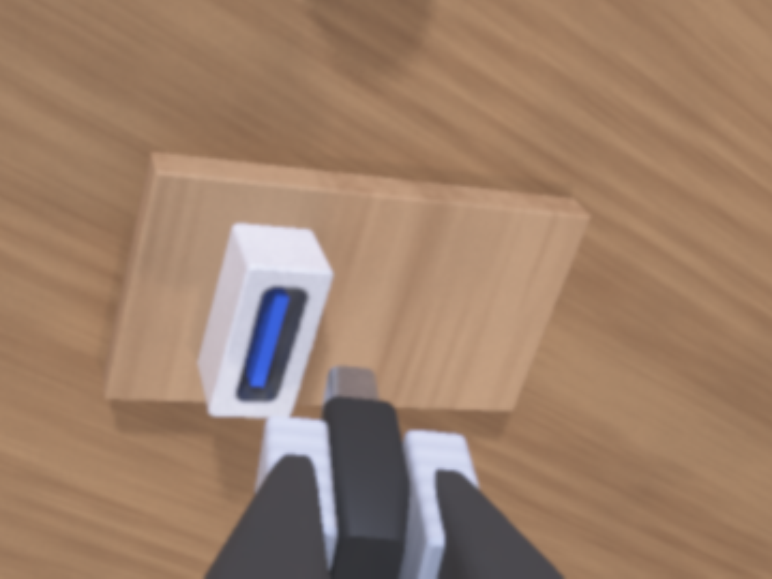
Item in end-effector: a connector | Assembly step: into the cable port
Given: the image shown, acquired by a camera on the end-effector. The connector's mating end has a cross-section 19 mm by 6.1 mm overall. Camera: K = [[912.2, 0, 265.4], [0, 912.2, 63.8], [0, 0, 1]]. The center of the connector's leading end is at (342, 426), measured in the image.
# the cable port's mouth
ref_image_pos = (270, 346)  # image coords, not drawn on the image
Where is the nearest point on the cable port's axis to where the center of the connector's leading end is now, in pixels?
(294, 412)
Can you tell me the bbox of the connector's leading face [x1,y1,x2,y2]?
[308, 362, 377, 486]
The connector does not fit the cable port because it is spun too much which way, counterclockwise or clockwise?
counterclockwise
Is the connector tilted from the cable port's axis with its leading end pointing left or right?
Right
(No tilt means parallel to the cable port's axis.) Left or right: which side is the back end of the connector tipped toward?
Left
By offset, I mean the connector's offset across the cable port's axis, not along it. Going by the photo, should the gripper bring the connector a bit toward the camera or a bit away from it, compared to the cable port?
A bit toward the camera, 5.4 mm.
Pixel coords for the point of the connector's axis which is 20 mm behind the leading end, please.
(356, 555)
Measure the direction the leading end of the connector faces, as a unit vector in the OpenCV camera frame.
[0.00, -0.33, 0.94]
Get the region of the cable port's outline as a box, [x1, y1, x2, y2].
[233, 286, 310, 402]
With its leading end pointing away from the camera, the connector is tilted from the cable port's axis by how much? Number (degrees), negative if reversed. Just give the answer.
7.1
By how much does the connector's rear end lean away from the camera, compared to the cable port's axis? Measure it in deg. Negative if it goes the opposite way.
-7.1
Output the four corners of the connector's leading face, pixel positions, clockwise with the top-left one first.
(329, 362), (377, 367), (354, 486), (308, 481)
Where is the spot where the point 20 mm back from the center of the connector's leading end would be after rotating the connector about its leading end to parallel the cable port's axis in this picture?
(396, 559)
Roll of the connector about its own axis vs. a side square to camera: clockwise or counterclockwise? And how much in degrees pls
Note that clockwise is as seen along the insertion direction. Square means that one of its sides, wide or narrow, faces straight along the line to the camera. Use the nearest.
Clockwise, 13.9°
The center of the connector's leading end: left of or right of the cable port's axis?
Right
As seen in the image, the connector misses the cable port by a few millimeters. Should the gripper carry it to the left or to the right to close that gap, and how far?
To the left, 5.1 mm
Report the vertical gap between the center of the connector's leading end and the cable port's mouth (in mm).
12.8 mm
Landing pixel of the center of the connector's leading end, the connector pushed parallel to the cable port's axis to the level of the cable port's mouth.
(315, 360)
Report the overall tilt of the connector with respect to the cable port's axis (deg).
13.4°
